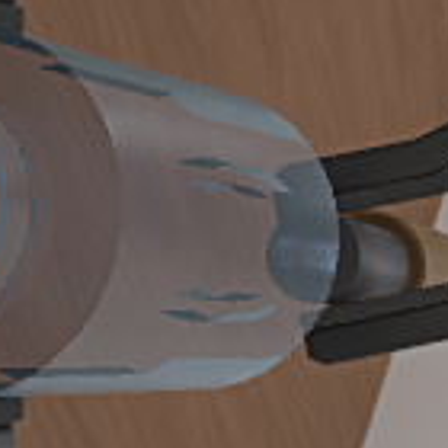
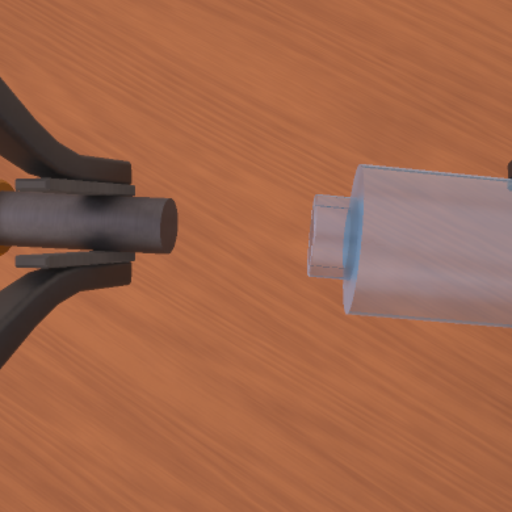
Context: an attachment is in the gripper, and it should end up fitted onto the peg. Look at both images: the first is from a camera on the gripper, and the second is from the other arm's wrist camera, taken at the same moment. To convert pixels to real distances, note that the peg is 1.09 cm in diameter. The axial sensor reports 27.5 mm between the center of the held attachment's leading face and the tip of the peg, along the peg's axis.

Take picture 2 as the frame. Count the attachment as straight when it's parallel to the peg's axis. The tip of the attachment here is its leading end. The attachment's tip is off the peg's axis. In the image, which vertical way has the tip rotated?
Up

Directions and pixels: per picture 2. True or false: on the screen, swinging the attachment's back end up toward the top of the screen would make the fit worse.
False

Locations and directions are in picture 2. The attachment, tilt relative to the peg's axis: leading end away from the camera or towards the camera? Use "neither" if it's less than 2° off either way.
Towards

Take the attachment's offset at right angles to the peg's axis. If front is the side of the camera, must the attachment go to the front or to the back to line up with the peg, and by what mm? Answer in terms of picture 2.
To the front, 1.8 mm.

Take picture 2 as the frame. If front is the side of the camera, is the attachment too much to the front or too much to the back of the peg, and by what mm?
Too much to the back, 1.8 mm.
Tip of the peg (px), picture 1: [312, 255]
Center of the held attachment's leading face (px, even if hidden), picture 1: [236, 243]
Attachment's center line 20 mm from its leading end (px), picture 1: [137, 232]
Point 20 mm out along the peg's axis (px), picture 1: [271, 247]
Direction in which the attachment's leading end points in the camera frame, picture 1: [0.23, 0.02, 0.97]
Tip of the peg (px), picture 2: [169, 226]
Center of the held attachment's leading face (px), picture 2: [311, 235]
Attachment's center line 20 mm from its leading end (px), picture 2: [414, 244]
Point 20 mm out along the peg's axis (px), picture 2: [271, 231]
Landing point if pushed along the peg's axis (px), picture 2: [172, 228]
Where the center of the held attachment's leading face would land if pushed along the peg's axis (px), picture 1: [297, 255]
